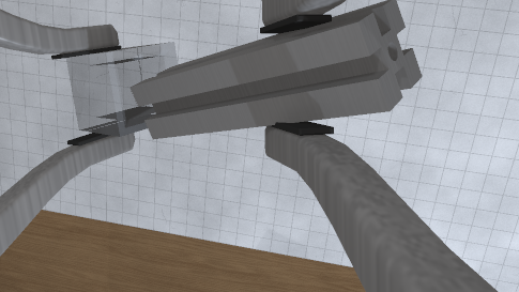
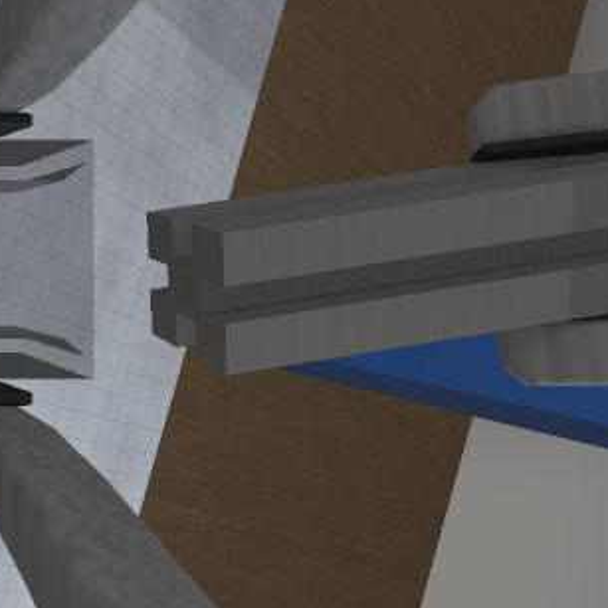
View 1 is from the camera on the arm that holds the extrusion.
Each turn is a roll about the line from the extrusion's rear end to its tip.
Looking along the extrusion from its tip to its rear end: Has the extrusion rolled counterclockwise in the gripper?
No

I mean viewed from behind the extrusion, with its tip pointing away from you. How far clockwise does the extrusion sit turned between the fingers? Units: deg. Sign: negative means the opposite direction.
-21

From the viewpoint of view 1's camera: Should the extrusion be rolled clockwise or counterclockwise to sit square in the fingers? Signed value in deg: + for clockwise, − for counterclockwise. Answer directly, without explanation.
21

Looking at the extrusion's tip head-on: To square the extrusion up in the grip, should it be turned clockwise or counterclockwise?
Counterclockwise
